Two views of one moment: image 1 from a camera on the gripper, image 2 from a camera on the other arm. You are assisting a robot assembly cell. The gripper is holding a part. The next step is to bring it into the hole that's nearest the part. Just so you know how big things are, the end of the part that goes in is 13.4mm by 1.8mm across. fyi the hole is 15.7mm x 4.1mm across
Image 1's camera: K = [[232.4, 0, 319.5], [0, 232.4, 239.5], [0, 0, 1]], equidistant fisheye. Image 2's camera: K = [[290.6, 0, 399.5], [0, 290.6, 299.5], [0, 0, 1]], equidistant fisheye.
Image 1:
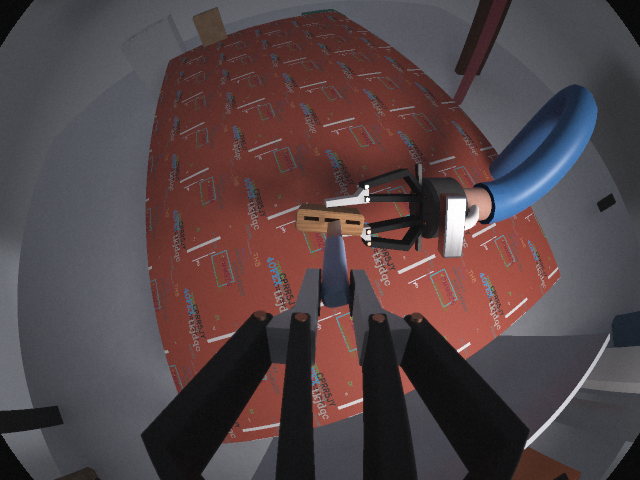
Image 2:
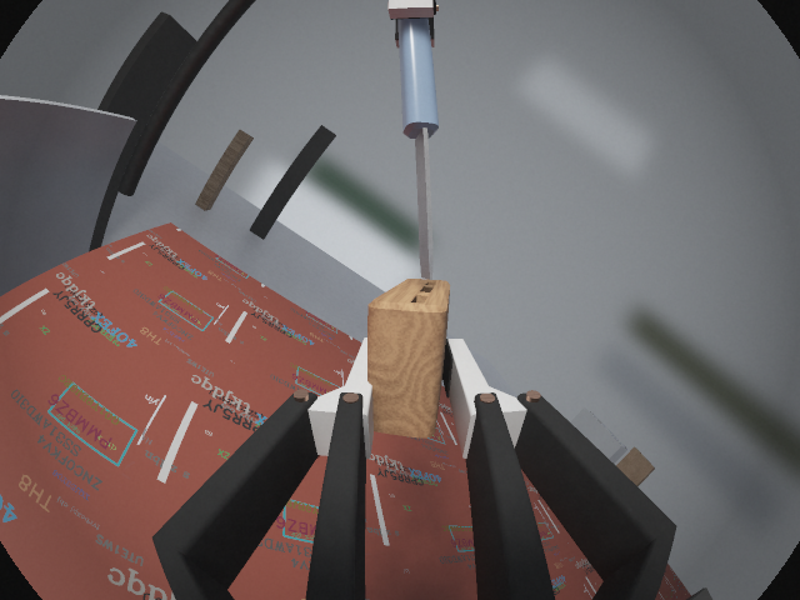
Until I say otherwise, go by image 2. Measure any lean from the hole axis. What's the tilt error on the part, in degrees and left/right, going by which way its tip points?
4° right
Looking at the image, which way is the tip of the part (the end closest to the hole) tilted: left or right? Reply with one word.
right
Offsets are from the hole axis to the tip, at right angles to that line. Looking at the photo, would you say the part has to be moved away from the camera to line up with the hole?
Yes
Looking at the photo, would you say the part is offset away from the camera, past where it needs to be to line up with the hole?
No
